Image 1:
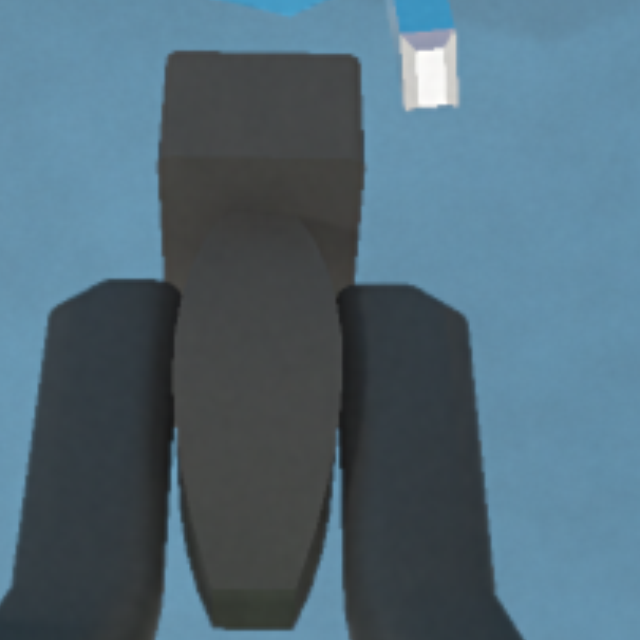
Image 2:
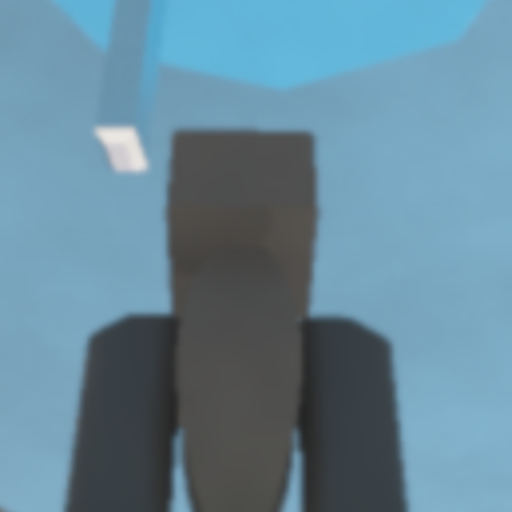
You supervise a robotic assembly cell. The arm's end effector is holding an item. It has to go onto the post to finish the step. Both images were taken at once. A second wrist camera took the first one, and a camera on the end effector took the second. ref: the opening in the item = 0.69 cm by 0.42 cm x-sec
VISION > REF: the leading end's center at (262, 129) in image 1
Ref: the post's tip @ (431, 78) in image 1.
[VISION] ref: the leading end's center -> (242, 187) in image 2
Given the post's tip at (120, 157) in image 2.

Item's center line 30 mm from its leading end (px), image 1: (254, 565)
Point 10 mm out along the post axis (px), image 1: (450, 171)
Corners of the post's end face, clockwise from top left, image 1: (416, 51), (443, 49), (446, 104), (419, 107)
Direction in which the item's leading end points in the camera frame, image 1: [0.01, -0.70, 0.71]
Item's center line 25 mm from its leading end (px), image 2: (237, 440)
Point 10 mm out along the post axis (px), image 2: (106, 253)
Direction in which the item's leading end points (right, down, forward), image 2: [0.01, -0.70, 0.71]
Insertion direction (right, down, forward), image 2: [0.05, -0.83, 0.56]
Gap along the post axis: 3.5 mm
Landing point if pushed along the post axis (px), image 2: (244, 154)
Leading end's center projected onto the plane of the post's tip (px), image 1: (260, 97)

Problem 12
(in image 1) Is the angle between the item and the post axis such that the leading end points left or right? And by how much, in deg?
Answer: Right, 4°

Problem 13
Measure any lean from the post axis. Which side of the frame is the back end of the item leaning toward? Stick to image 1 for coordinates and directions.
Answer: Left

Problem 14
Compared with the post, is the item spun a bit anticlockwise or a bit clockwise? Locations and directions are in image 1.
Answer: clockwise

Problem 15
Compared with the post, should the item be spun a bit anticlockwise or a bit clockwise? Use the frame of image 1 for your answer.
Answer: anticlockwise

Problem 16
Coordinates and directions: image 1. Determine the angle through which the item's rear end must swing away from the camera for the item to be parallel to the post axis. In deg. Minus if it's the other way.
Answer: -11

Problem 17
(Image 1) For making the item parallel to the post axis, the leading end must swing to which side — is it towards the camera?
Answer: No

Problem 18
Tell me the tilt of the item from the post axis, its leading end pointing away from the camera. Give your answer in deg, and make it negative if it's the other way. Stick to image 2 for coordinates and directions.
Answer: 11
